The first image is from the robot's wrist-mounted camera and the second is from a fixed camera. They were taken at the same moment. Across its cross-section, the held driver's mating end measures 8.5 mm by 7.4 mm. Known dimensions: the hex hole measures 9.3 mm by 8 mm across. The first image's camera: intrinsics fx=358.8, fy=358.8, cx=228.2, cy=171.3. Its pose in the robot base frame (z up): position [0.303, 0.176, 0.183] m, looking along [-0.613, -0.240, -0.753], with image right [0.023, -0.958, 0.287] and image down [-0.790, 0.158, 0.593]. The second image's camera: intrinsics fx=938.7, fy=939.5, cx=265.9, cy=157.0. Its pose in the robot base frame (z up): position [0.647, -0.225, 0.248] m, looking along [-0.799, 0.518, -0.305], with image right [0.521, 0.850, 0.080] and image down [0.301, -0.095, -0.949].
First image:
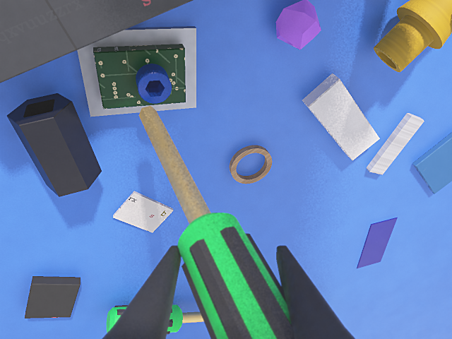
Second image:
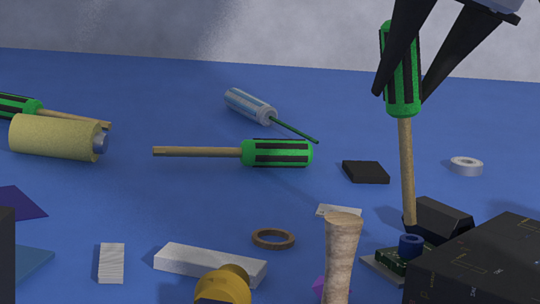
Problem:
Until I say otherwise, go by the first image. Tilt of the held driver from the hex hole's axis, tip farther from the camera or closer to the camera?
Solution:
Closer

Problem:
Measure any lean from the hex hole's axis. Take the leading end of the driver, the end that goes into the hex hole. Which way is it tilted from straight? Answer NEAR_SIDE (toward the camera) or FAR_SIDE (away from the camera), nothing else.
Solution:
NEAR_SIDE

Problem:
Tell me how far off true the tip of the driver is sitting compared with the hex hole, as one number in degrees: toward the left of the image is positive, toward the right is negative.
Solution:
7°

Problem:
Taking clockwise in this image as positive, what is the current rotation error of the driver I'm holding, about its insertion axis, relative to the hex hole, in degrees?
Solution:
-6°

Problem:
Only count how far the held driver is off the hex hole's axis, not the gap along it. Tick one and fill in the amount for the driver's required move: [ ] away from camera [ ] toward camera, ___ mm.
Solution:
Toward camera, 8.3 mm
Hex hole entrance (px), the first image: (155, 88)
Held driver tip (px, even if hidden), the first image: (147, 112)
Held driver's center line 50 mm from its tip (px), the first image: (182, 183)
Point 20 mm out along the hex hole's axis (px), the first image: (161, 108)
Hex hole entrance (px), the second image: (412, 238)
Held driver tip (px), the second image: (410, 224)
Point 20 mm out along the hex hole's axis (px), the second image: (416, 209)
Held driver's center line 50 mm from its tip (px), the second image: (405, 150)
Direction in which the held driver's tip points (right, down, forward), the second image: [0.10, 0.95, 0.29]
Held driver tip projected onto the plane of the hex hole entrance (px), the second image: (409, 231)
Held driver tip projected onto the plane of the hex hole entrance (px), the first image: (146, 107)

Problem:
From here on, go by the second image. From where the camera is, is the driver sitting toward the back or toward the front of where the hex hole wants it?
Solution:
back

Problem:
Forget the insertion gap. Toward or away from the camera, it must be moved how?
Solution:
Toward the camera

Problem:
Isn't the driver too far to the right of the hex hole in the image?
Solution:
No

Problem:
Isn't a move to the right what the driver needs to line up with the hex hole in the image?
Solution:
Yes
